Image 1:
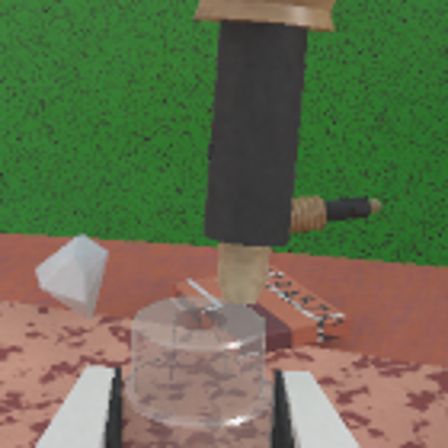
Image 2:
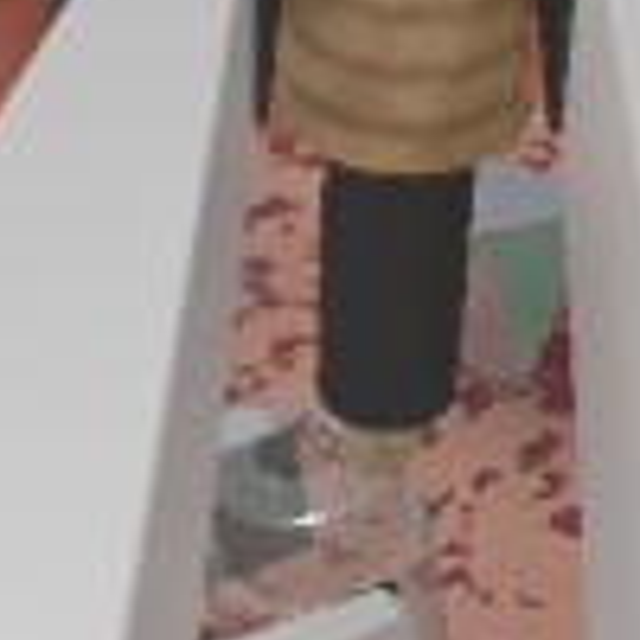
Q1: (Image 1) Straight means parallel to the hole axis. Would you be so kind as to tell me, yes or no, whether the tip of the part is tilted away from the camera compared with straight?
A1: No
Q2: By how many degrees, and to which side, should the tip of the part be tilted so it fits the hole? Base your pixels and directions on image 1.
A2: 3° to the right
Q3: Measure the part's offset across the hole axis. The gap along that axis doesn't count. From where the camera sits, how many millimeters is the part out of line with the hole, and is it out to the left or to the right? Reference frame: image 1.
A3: 4 mm, to the right
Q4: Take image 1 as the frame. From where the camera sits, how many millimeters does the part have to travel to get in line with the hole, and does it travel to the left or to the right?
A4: 4 mm, to the left
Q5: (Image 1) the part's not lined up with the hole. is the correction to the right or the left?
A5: to the left
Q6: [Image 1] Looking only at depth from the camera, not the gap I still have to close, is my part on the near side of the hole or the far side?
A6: It's on the far side.
